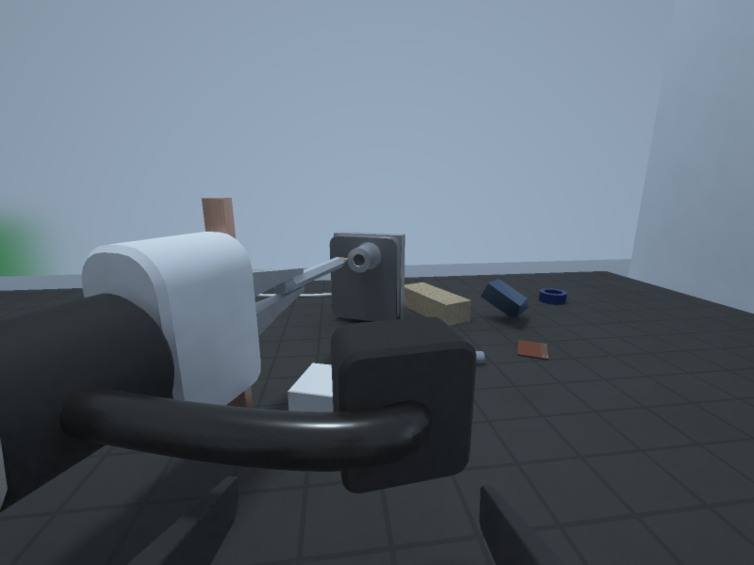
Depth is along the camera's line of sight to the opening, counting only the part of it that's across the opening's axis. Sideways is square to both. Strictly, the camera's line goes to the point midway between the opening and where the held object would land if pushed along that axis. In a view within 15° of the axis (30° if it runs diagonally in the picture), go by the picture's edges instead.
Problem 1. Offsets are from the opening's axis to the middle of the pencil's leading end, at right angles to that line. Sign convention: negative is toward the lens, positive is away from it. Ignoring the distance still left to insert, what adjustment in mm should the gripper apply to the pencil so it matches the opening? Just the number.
-9.9
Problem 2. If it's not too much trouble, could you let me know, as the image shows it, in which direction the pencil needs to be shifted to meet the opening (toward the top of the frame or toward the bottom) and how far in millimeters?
Toward the bottom of the frame, 5.9 mm
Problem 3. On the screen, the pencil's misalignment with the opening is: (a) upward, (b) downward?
(a) upward
